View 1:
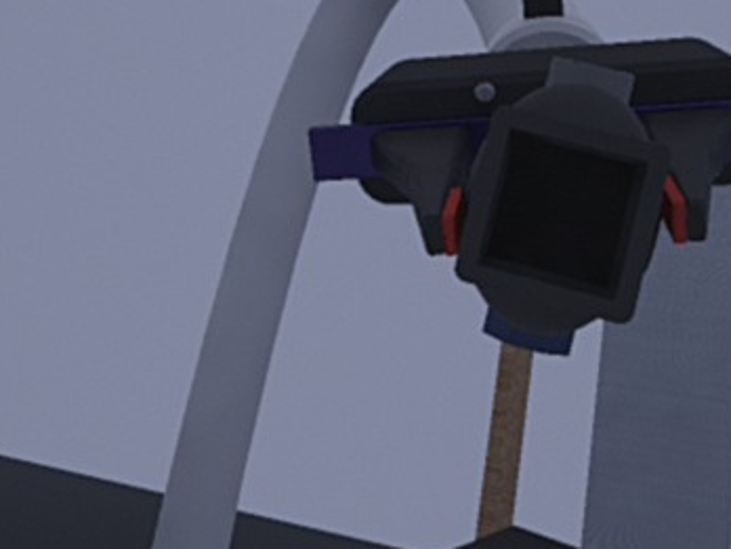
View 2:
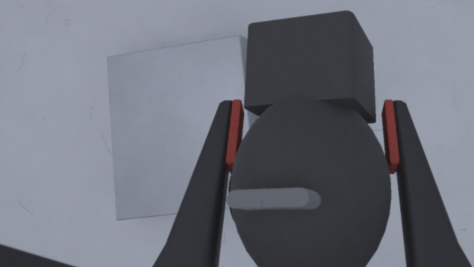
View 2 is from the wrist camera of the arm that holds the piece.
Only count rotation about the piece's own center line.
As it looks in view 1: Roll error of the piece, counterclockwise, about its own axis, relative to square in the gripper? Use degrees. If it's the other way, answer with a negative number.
-17.8

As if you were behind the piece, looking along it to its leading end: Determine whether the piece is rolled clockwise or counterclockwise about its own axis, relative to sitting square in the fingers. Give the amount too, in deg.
Counterclockwise, 17.8 degrees
